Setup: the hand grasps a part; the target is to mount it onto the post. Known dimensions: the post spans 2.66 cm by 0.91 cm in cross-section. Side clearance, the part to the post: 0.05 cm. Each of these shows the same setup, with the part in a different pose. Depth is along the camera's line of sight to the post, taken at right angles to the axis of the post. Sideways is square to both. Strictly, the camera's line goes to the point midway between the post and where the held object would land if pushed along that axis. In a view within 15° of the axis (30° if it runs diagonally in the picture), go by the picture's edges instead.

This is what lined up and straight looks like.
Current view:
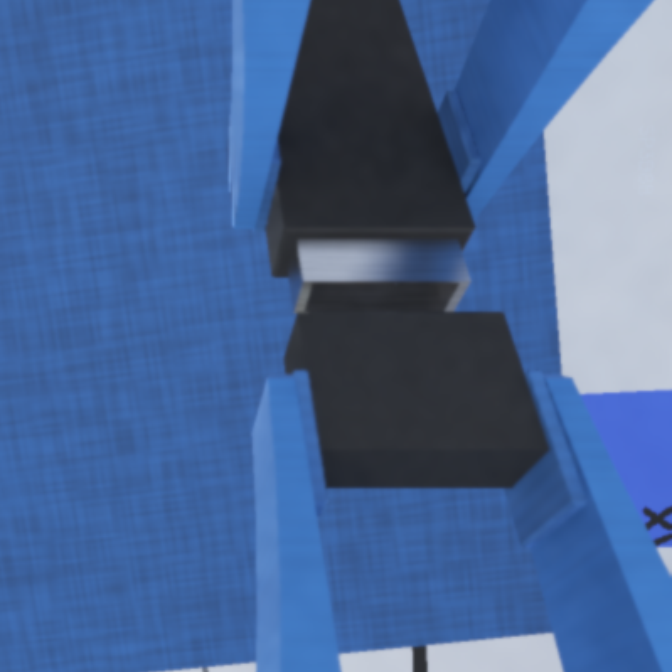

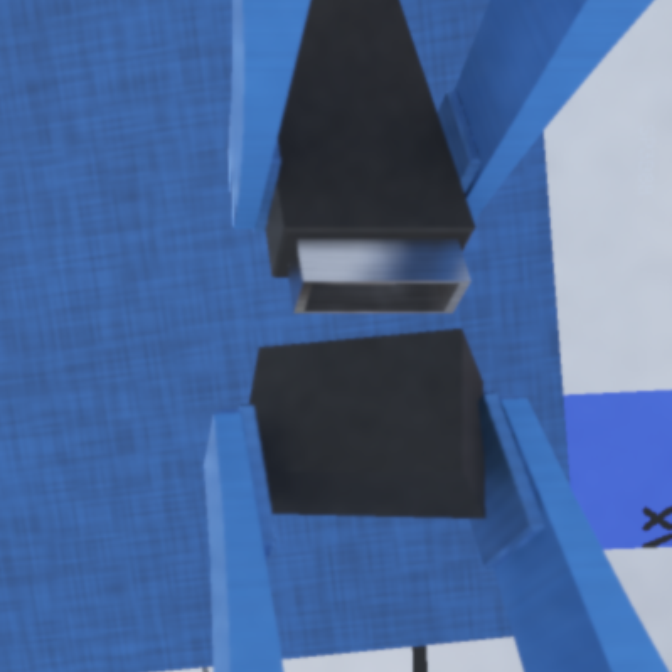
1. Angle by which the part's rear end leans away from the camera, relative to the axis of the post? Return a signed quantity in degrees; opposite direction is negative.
-6
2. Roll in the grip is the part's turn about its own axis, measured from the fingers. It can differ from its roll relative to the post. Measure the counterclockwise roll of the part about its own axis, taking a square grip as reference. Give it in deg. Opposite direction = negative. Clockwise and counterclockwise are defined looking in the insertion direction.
+30
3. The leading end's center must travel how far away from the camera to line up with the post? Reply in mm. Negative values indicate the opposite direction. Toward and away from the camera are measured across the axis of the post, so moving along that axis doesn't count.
-1.0
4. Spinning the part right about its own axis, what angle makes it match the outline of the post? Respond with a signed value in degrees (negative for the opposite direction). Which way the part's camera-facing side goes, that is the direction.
+30
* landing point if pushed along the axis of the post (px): (355, 305)
